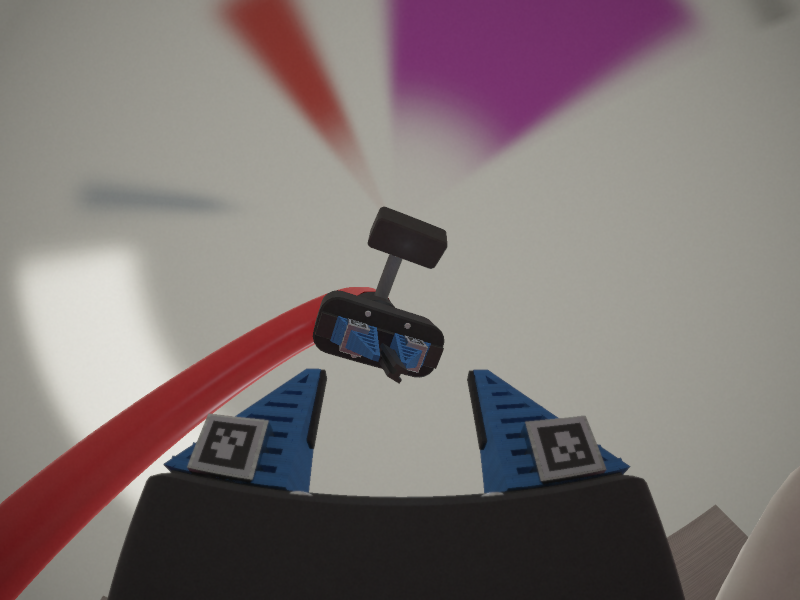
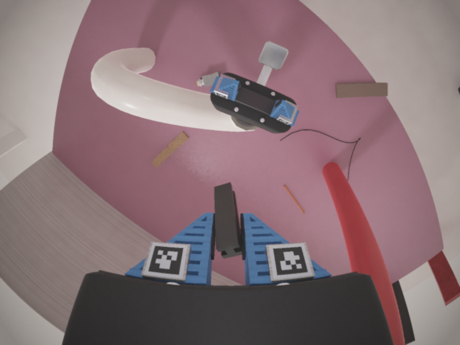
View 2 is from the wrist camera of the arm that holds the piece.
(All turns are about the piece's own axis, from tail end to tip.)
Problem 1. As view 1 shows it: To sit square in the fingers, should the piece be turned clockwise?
no
